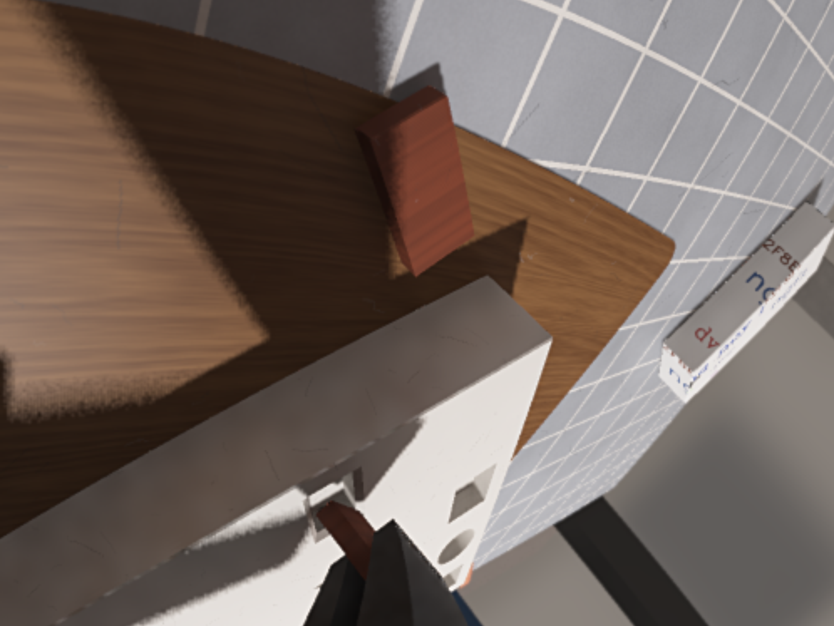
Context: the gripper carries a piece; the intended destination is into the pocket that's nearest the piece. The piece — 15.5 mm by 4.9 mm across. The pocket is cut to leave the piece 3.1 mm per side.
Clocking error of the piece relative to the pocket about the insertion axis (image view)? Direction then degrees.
CCW 25 deg
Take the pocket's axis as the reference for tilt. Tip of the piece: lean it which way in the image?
Right
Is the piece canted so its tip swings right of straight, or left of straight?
Left
